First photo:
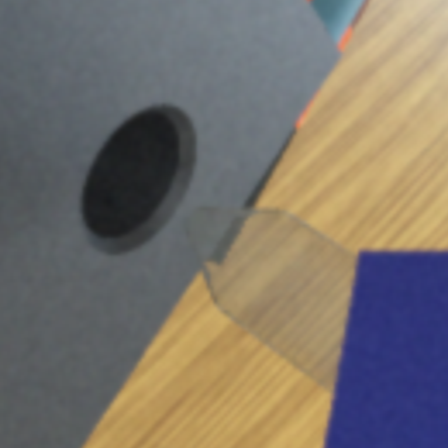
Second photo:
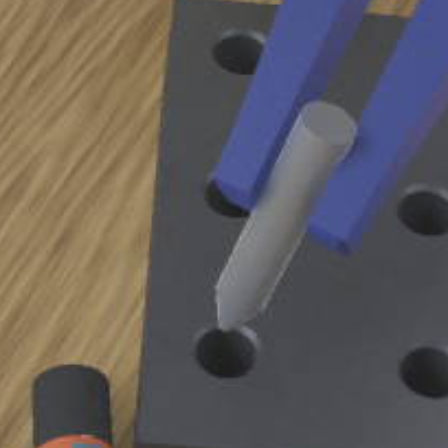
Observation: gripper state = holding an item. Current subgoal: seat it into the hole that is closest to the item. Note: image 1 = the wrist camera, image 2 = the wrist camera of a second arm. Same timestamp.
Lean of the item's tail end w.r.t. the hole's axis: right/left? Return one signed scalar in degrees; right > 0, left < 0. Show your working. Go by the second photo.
Leading end at [224, 327]
30 mm back along its center line: [291, 195]
If it were straight, that would be at [252, 205]
The difference has a component of 36.3 px right
At about 6.62 px/mm, that's 36.3 / 6.62 = 5.5 mm
Its tail end leans asin(5.5 / 30) = 11° that way, so its leading end points left
Answer: 11

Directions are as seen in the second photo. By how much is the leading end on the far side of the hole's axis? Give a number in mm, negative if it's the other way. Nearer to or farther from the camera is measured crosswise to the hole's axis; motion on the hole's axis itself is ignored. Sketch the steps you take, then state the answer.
The second photo: leading end at [224, 327], hole at [226, 349]
The first photo: leading end at [196, 220], hole at [140, 180]
Let g be the gap along the axis, d the offset away from the second photo's camera, and s the offset to the right in the second photo
s ≈ -1.2 mm
In the second photo it looks 3.6 mm out along the axis: 0.6 g + 0.8 d = 3.6
In the first photo it looks 5.0 mm out along the axis: 0.81 g - 0.17 d - 0.56 s = 5.0
Solving: g = 5.4 mm, d = 0.4 mm
Answer: 0.4

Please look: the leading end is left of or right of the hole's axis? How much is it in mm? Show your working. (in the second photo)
Leading end at [224, 327], hole at [226, 349]
Gap along the axis ≈ 5.4 mm
Pushed straight in, it lands at [220, 346]
Its miss has a component of 6.9 px left
Scale that way ≈ 5.78 px/mm
Offset = 6.9 / 5.78 = 1.2 mm
Answer: left, 1.2 mm

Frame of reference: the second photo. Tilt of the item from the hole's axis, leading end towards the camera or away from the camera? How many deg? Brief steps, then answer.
Leading end at [224, 327]
30 mm back along its center line: [291, 195]
If it were straight, that would be at [252, 205]
The difference has a component of 21.3 px away from the camera
At about 5.08 px/mm, that's 21.3 / 5.08 = 4.2 mm
Its tail end leans asin(4.2 / 30) = 8° that way, so its leading end points towards the camera
Answer: towards, 8°
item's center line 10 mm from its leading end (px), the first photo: [278, 277]
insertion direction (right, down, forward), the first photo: [-0.82, -0.39, 0.41]
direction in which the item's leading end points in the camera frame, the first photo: [-0.69, -0.40, 0.60]
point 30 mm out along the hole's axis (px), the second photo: [254, 232]
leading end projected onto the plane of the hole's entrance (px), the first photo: [143, 192]

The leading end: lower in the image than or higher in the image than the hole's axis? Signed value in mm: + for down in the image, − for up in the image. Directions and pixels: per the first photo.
0.7

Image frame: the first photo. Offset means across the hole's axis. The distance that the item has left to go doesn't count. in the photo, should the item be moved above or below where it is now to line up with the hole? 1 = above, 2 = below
1

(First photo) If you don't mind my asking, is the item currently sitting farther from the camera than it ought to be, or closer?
farther
